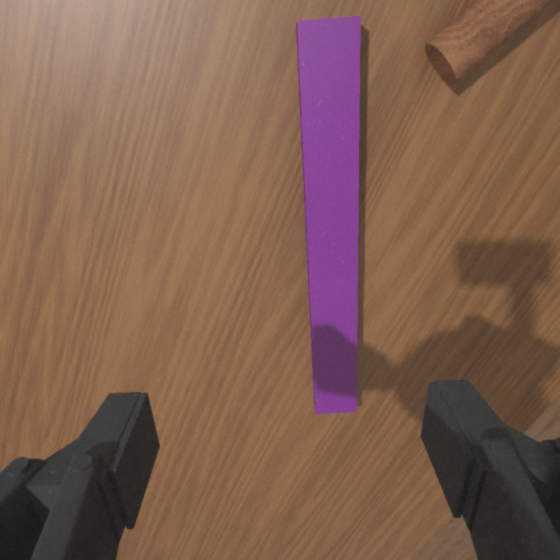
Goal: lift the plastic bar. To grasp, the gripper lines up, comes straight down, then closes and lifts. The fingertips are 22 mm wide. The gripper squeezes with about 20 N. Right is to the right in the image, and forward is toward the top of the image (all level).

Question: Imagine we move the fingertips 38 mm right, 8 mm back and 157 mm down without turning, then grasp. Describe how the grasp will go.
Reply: It's held firmly, and lifts cleanly.

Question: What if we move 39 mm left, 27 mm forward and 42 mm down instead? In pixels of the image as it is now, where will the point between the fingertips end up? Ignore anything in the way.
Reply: (180, 278)

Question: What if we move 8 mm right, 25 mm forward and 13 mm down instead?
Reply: (313, 323)

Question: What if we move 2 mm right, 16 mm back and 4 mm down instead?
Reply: (293, 441)

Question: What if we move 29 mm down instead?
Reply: (286, 357)
